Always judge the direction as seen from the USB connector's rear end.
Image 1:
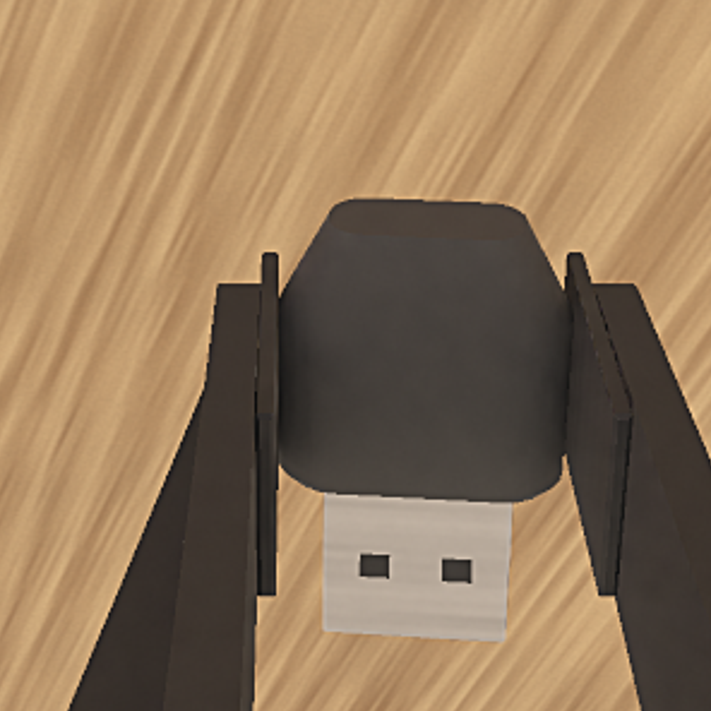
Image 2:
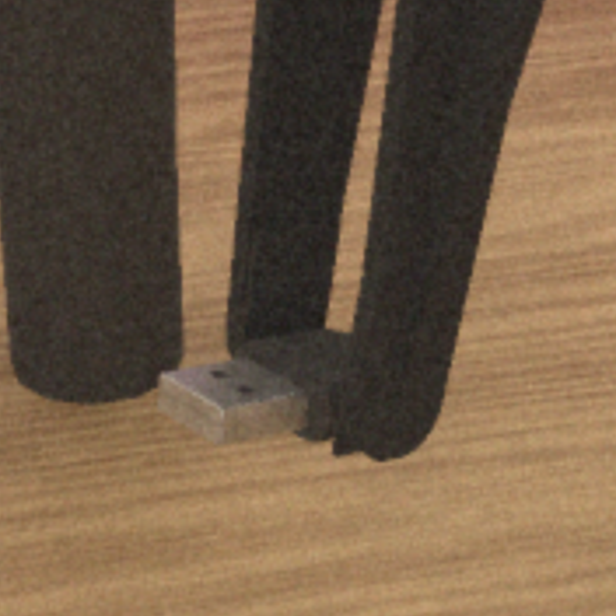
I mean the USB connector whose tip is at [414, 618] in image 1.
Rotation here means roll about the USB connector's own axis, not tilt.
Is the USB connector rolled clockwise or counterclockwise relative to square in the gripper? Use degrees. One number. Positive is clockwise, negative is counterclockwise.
6
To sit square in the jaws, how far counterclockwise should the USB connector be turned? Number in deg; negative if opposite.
6
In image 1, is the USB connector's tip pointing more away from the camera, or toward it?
away
